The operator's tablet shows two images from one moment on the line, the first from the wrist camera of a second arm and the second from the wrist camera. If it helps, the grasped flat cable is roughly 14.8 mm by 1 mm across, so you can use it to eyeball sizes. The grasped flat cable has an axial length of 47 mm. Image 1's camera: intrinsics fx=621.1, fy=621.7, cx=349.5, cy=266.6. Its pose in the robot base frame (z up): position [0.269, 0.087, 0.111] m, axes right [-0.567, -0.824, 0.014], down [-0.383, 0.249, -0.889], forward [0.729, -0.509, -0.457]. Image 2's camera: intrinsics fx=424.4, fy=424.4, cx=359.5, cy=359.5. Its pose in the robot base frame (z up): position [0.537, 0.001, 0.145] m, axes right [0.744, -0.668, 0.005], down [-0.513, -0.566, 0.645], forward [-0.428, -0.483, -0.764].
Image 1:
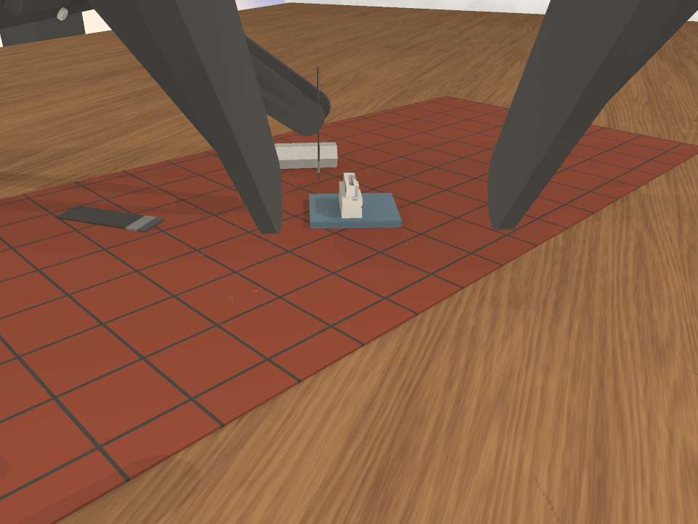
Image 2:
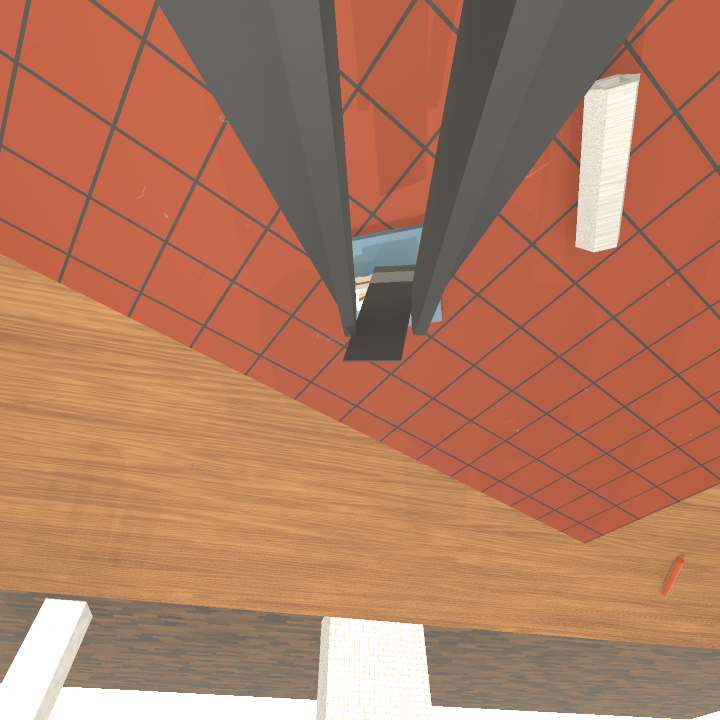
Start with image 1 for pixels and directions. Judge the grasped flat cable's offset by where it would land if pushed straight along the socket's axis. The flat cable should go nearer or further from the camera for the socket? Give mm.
Nearer, 4.9 mm.
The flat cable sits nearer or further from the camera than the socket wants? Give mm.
Further, 4.9 mm.
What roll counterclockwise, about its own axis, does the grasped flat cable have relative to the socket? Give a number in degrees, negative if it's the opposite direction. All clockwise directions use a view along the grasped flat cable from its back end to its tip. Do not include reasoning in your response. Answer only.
-2
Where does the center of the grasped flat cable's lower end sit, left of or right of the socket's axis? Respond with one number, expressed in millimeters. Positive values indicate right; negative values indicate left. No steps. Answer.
-14.5
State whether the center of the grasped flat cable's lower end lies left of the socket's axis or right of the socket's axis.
left
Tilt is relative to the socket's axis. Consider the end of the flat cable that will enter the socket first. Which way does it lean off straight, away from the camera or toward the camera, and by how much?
Away from the camera, 12°
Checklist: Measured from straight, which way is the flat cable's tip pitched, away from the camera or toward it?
The tip is pitched 12° away from the camera.
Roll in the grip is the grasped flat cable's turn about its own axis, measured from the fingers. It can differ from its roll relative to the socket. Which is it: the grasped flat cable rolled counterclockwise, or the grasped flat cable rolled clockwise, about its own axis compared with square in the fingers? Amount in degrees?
counterclockwise, 8°
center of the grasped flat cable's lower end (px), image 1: (318, 172)
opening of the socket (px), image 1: (350, 179)
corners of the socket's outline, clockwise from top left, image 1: (347, 173), (351, 173), (353, 185), (349, 185)
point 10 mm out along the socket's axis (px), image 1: (350, 158)
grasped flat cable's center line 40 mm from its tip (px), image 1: (317, 89)
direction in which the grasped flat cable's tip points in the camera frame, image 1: [-0.02, 0.78, 0.63]
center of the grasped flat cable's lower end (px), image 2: (397, 266)
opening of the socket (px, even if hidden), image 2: (386, 303)
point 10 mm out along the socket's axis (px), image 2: (388, 319)
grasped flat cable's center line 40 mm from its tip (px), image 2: (376, 343)
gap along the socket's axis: 1.7 mm
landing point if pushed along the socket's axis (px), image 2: (396, 264)
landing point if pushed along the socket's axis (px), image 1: (318, 175)
